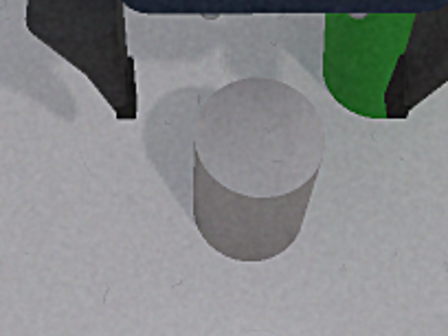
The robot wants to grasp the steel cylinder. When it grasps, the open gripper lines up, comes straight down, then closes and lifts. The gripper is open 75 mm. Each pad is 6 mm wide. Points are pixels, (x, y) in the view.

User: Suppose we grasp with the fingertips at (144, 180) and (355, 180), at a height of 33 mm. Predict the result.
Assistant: It's held firmly, and lifts cleanly.
